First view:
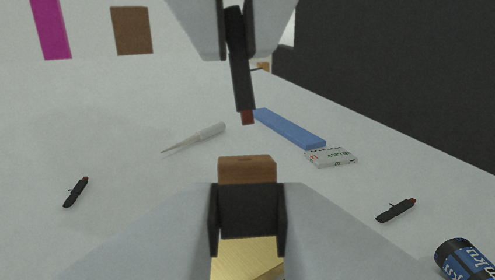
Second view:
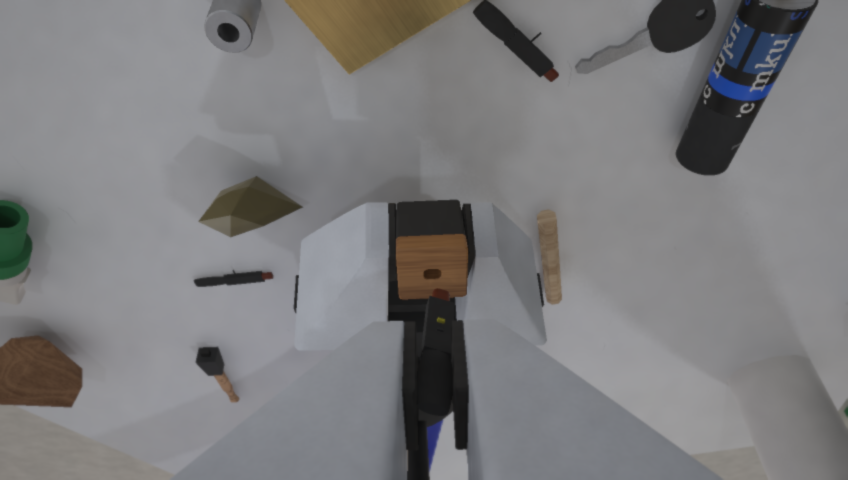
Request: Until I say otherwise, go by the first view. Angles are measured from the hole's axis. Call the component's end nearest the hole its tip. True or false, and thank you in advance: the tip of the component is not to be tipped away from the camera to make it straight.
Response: False
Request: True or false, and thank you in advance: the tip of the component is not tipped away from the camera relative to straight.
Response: True
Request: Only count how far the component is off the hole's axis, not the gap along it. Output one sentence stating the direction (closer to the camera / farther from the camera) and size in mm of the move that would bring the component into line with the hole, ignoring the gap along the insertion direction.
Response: Move it 3.0 mm closer to the camera.
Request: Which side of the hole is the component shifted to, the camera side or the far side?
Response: The far side, 3.0 mm.
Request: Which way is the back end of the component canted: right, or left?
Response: It's canted left.
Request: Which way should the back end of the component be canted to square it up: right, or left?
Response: It should be canted right.
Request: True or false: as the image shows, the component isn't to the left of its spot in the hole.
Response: True
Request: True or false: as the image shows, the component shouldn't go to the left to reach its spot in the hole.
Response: False
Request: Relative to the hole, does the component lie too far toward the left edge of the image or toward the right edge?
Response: It lies too far toward the right edge.
